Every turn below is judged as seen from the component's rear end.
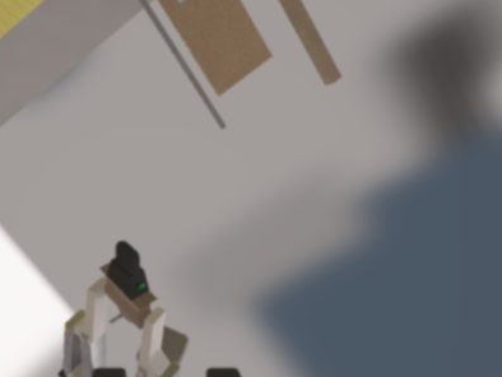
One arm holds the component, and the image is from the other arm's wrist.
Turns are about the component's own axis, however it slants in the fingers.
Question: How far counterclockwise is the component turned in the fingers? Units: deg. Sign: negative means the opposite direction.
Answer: 18
